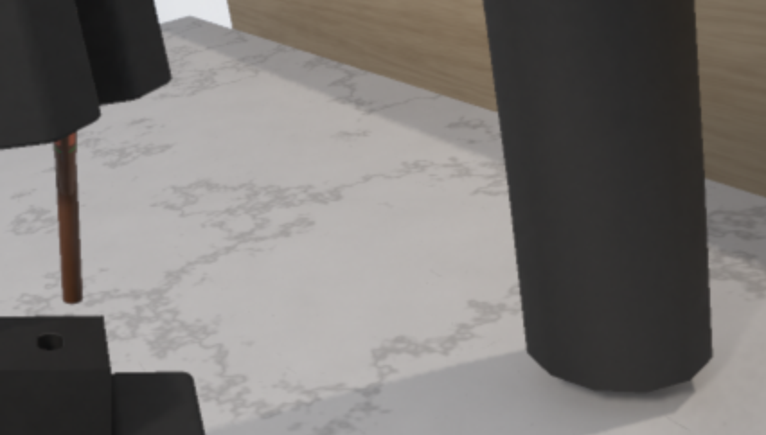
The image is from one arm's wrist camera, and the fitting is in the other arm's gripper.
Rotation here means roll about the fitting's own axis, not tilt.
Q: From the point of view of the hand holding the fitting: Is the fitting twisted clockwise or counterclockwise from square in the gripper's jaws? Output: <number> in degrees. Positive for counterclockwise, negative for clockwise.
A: 31
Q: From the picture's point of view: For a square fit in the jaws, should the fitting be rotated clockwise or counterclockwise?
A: clockwise
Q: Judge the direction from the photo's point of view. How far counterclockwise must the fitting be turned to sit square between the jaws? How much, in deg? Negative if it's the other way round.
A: -31
